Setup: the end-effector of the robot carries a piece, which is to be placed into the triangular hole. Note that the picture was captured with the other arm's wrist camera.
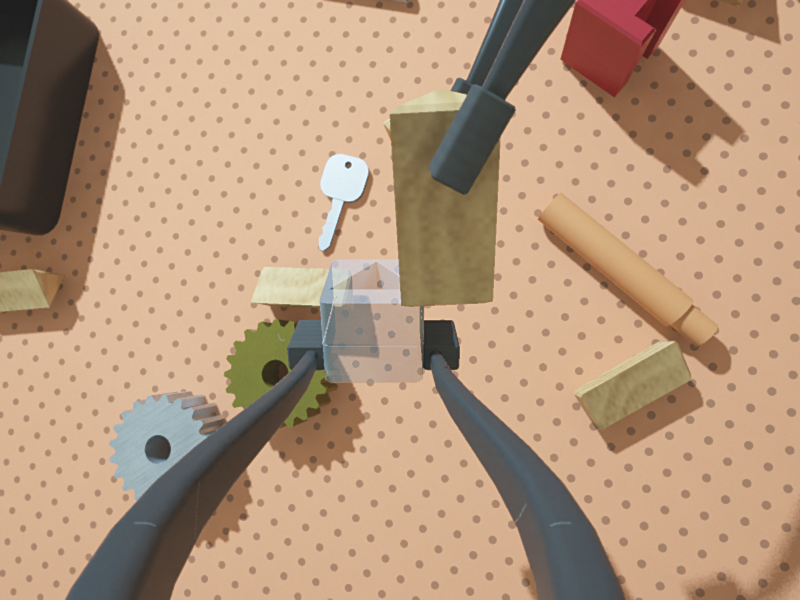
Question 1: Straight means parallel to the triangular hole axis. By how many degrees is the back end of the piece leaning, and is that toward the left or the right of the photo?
3°, toward the left.

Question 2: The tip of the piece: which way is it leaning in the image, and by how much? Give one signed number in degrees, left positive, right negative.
-3°

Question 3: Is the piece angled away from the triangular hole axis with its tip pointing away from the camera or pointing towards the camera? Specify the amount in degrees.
6 degrees away

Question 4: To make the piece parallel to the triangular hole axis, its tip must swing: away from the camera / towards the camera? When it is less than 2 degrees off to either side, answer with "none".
Towards

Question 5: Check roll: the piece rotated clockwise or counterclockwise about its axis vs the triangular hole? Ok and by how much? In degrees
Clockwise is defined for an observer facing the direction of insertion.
0 degrees

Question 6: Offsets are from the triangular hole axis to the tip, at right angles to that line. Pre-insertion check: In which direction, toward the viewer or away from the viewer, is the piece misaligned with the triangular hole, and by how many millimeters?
Toward the viewer, 17 mm

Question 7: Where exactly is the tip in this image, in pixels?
(445, 294)

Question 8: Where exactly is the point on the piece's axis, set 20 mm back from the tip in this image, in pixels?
(444, 217)

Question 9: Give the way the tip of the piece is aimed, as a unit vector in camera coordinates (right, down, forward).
[0.05, 0.85, 0.52]

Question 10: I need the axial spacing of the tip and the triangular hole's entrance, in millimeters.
4

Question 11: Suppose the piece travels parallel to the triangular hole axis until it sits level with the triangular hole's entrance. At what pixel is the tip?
(444, 307)

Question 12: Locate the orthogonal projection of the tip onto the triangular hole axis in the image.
(374, 267)

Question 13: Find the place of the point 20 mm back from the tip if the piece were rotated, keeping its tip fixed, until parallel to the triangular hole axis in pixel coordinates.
(448, 213)

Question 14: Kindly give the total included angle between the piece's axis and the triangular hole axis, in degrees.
7
